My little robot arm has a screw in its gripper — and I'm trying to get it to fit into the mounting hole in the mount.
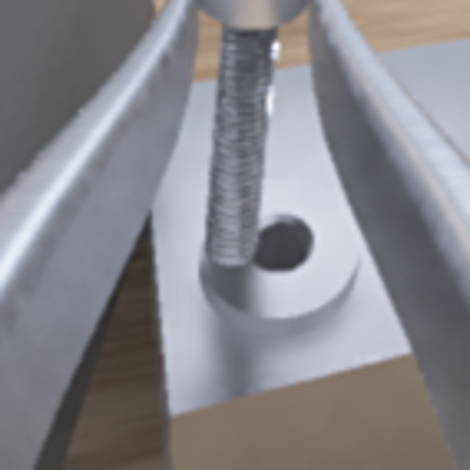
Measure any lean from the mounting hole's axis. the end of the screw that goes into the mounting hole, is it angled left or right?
left
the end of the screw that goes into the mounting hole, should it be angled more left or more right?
right
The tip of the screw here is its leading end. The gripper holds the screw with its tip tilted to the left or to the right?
The tip is tilted to the left.
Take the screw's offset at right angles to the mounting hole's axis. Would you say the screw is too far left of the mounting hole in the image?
Yes
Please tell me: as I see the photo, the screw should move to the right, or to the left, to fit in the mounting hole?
To the right
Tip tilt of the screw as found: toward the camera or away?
As found, the tip is tilted 6° toward the camera.
